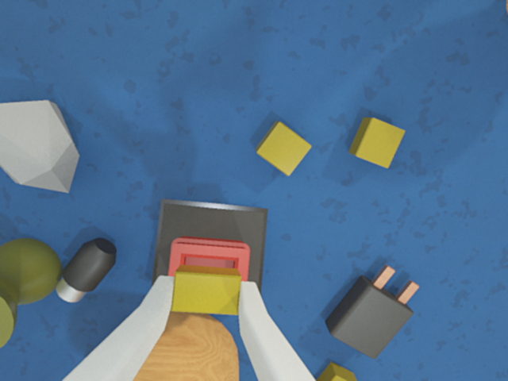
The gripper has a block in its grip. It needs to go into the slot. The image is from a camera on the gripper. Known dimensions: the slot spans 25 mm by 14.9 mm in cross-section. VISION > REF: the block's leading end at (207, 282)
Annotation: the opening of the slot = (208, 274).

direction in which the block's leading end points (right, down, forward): [-0.12, 0.09, 0.99]
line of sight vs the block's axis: 10°
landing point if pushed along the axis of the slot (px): (208, 274)
